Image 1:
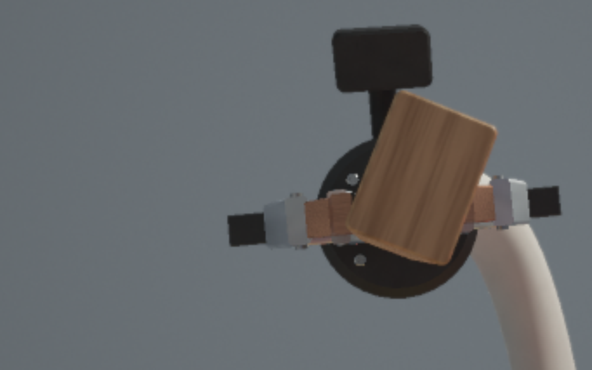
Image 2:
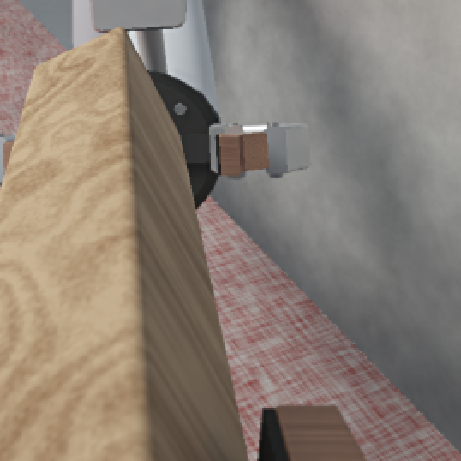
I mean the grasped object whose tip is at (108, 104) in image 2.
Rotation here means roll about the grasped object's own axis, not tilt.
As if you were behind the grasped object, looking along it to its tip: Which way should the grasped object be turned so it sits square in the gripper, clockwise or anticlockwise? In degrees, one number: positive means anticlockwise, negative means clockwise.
-26
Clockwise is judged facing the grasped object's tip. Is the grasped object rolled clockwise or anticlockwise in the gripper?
Clockwise
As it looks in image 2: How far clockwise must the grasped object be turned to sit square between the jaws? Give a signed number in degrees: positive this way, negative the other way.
26
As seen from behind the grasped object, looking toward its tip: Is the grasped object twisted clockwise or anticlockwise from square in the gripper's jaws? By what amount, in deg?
Anticlockwise, 26°
